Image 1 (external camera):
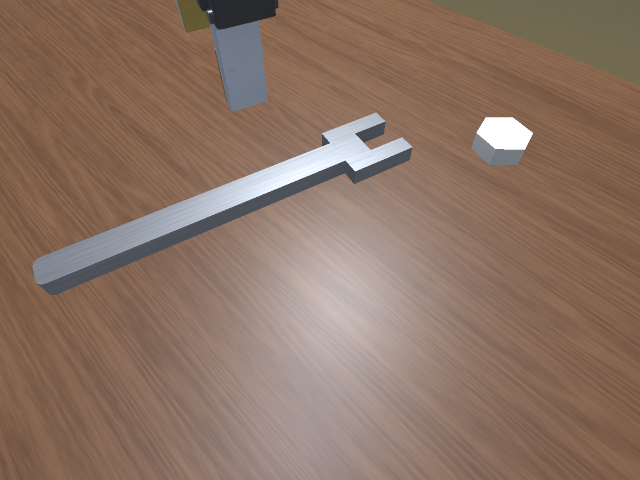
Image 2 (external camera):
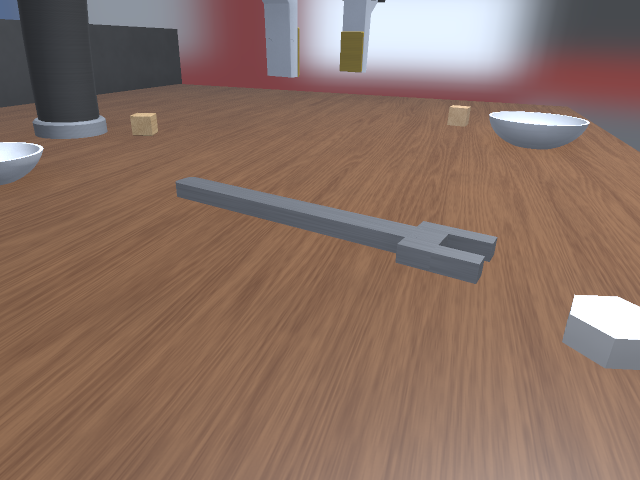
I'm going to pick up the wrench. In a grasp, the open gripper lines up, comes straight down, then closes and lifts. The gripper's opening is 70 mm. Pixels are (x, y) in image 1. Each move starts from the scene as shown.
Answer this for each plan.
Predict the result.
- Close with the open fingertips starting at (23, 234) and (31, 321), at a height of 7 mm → A finger catches its edge, and pushes it aside.
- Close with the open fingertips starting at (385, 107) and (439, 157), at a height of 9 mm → The fingers miss it, and close on air.
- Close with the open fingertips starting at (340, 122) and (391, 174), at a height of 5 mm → It swings in the fingers, since they grip too far from its center of mass.
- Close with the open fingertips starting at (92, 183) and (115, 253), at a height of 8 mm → A finger hits the wrench on the way in.
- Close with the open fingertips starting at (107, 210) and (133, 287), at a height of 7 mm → It swings in the fingers, since they grip too far from its center of mass.
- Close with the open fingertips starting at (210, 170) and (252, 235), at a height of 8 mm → It's held firmly, and lifts cleanly.
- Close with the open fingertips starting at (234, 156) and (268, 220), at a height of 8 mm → It's held firmly, and lifts cleanly.
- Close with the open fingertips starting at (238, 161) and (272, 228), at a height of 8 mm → It's held firmly, and lifts cleanly.
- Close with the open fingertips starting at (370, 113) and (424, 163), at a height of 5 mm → It swings in the fingers, since they grip too far from its center of mass.
